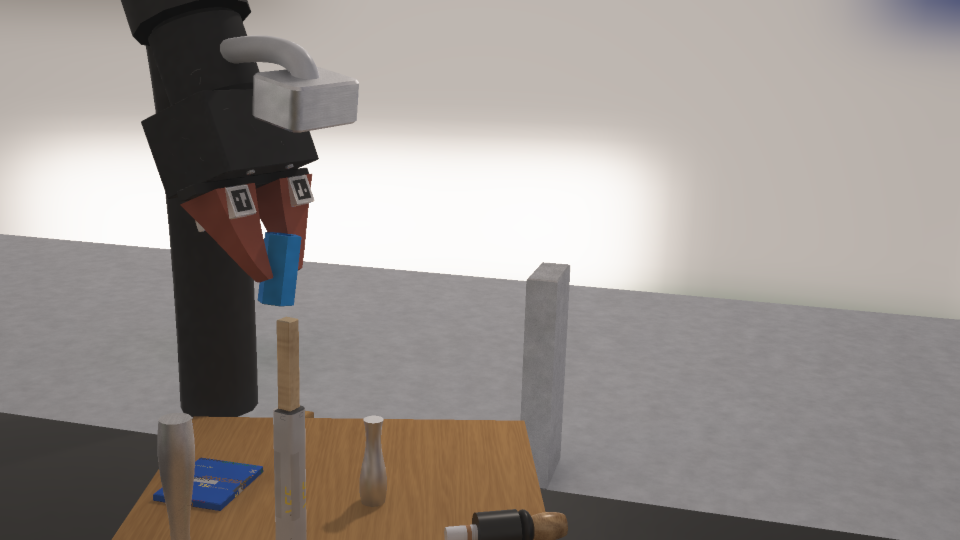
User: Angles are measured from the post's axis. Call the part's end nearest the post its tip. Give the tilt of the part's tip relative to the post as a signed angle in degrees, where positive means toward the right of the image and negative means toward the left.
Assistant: -7°
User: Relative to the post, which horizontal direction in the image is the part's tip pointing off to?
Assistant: Left
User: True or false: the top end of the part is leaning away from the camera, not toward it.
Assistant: True
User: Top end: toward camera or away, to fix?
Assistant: toward
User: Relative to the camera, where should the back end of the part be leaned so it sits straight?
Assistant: Toward the camera
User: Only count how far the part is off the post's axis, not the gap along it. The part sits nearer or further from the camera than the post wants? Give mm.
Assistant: Nearer, 4 mm.
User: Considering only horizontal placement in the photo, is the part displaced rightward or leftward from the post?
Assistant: It's displaced leftward.
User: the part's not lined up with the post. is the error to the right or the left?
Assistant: to the left
